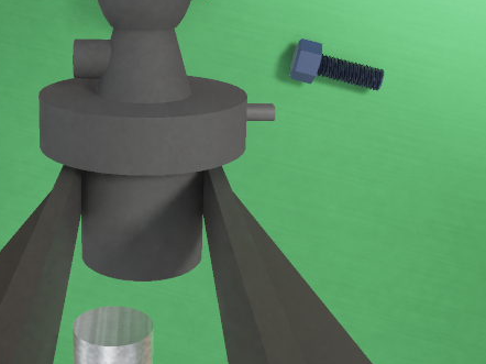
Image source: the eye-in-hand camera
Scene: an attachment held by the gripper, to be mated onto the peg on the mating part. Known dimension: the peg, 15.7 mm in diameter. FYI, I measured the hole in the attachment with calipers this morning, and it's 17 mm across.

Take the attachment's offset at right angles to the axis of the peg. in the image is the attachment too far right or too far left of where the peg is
too far right
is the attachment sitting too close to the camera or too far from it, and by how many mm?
too far from the camera, 2.6 mm
